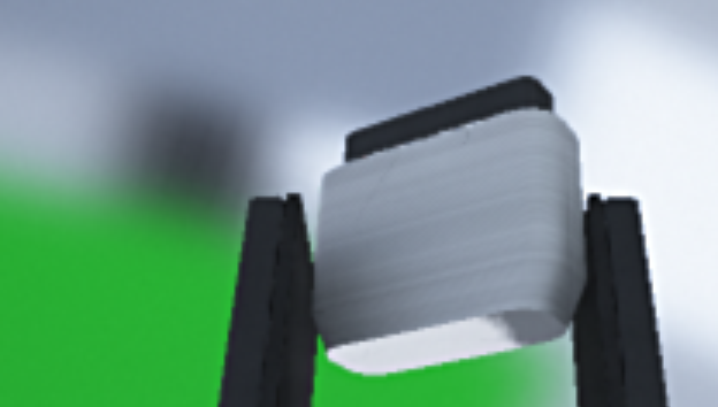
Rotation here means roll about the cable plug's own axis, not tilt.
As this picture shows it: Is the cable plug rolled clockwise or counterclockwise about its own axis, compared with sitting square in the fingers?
Counterclockwise

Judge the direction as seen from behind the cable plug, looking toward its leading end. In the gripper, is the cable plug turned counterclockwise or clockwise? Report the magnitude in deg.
Counterclockwise, 30°
